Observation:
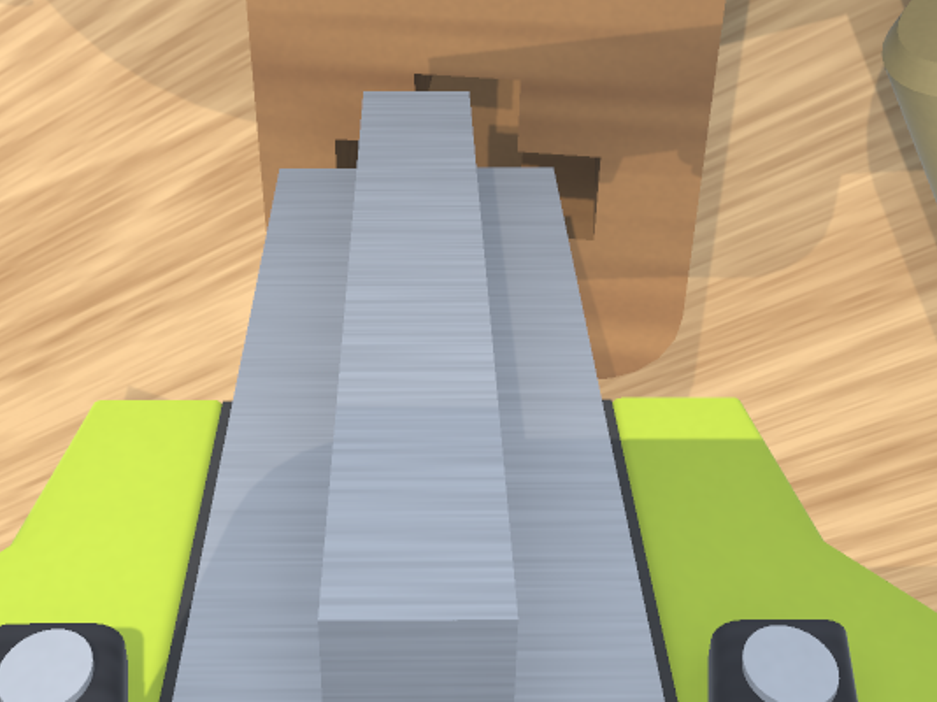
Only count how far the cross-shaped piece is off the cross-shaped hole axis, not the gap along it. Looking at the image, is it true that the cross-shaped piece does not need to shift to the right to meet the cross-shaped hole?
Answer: No
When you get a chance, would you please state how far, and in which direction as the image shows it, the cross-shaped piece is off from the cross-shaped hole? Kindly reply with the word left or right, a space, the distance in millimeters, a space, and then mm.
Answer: left 4.1 mm
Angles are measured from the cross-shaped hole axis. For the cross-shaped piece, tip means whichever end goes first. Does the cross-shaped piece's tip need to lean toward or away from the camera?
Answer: It needs to lean toward the camera.
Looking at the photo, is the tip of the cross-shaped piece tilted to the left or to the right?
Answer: To the left.
